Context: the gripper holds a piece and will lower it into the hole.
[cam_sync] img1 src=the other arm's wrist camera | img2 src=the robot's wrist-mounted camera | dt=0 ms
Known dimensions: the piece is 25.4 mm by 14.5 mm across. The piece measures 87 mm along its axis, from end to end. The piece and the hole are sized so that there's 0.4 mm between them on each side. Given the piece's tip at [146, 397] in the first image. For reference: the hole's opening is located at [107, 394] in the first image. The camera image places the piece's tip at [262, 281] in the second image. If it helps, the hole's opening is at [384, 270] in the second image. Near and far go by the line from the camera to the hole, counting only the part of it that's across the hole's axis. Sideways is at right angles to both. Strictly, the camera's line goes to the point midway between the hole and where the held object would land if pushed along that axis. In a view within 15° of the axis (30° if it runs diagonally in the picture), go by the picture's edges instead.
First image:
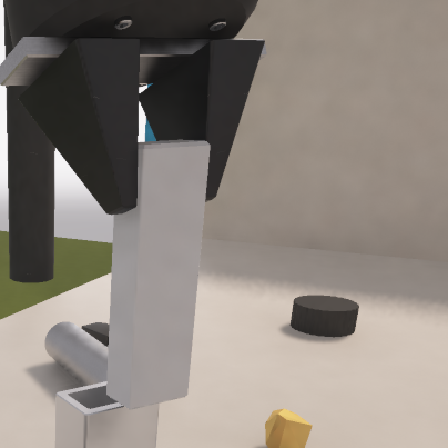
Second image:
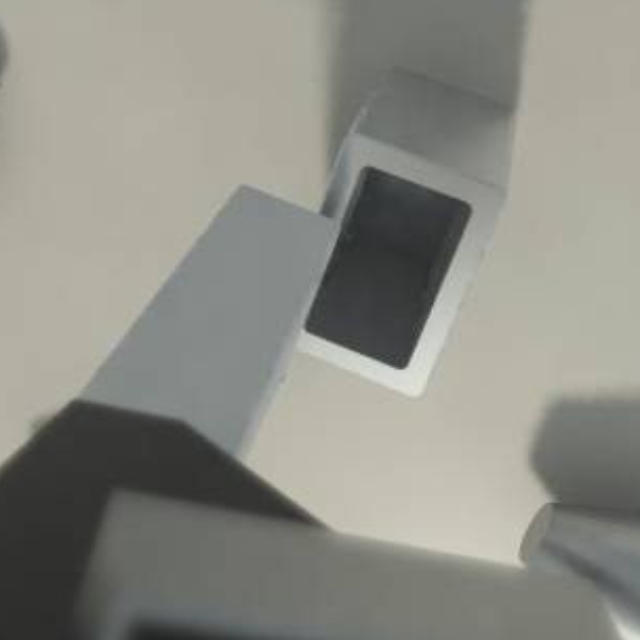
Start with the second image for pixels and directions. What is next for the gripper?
Shift the piece 14.1 mm to the right and 7.7 mm nearer to the camera. Then guide it straight in.
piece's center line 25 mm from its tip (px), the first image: [150, 330]
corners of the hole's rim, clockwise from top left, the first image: [66, 394], [124, 381], [148, 395], [88, 409]
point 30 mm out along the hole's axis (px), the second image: [349, 371]
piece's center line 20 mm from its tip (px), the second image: [226, 345]
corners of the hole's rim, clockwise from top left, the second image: [362, 163], [475, 205], [405, 372], [300, 330]
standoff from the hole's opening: 3.3 mm
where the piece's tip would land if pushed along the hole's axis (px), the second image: [268, 272]
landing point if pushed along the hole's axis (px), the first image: [146, 405]
